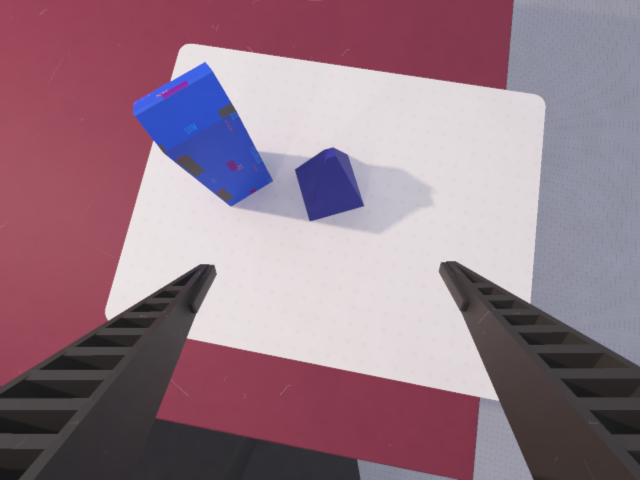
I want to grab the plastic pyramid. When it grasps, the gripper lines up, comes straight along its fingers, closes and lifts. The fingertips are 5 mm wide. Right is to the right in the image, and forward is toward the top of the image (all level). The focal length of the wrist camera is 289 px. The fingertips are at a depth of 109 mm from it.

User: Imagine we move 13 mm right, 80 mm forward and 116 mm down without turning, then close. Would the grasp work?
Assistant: Yes

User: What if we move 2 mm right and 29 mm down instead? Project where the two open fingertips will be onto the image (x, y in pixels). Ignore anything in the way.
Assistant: (243, 271) and (419, 270)
